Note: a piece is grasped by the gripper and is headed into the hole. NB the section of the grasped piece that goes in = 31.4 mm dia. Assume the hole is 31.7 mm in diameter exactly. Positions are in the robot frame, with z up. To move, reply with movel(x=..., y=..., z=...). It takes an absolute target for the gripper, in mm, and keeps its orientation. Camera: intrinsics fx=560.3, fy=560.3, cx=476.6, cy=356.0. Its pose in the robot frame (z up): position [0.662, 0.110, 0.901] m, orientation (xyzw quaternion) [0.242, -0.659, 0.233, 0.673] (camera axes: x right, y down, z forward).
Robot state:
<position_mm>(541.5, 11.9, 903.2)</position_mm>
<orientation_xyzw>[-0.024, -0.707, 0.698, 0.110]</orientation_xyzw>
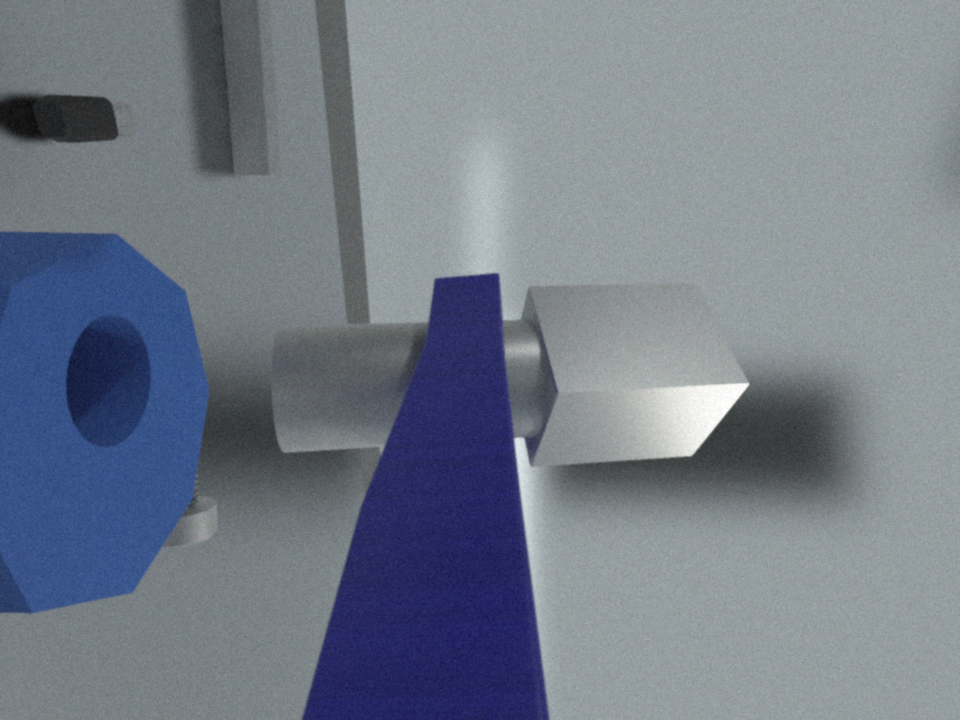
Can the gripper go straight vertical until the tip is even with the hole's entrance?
movel(x=541.5, y=11.9, z=864.0)

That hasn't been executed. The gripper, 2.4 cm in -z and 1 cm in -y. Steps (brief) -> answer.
Now at (541.5, 11.9, 903.2)
Move by (0.0, -10.0, -24.0)
x: 541.5 + 0.0 = 541.5
y: 11.9 - 10.0 = 1.9
z: 903.2 - 24.0 = 879.2
Answer: movel(x=541.5, y=1.9, z=879.2)
